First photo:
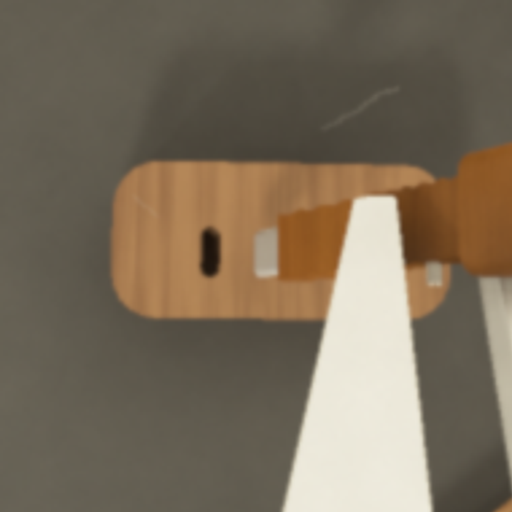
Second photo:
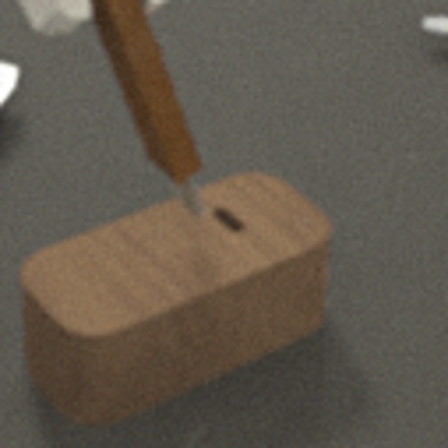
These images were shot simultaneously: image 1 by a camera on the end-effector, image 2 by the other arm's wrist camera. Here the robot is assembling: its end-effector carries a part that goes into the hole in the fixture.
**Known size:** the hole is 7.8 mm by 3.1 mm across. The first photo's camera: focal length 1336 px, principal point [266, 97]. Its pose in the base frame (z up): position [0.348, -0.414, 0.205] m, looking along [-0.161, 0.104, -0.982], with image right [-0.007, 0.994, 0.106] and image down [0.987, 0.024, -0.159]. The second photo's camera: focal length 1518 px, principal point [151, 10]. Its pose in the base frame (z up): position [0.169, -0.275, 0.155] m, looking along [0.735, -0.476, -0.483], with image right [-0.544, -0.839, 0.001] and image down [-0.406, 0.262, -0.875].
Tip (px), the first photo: [260, 253]
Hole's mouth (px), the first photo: [210, 252]
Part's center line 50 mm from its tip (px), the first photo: [444, 222]
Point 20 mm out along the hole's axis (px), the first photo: [219, 245]
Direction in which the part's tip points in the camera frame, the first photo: [-0.44, 0.18, 0.88]
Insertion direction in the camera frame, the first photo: [-0.11, 0.16, 0.98]
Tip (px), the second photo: [192, 205]
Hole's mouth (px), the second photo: [227, 219]
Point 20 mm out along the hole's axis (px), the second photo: [230, 121]
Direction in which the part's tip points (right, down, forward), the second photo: [0.26, 0.72, 0.64]
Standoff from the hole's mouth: 6 mm
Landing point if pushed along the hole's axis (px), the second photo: [191, 232]
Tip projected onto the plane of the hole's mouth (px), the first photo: [256, 255]
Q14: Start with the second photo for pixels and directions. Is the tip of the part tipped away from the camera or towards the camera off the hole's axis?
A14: Away
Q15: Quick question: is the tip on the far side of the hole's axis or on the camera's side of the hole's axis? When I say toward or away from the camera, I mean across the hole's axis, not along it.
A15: Camera's side
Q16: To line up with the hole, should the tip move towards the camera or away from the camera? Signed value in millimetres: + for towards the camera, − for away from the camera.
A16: -4
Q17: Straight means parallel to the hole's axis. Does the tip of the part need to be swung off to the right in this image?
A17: No.
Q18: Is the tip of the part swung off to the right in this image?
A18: Yes.
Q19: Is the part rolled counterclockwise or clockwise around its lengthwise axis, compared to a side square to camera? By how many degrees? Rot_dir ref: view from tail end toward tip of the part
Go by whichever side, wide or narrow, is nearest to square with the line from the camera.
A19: Unclear from this view: somewhere between 3° clockwise and 31° counterclockwise. A closer look or another angle would help.
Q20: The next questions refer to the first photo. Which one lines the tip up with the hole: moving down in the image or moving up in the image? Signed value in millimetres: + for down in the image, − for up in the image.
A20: 0
